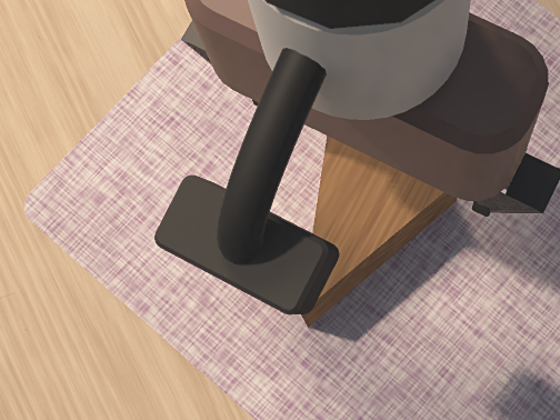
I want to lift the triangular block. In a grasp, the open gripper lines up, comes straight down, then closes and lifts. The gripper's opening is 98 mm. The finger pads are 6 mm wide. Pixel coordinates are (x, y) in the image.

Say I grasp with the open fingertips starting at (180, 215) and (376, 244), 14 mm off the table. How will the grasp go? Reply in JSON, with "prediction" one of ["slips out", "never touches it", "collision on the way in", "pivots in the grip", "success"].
{"prediction": "collision on the way in"}
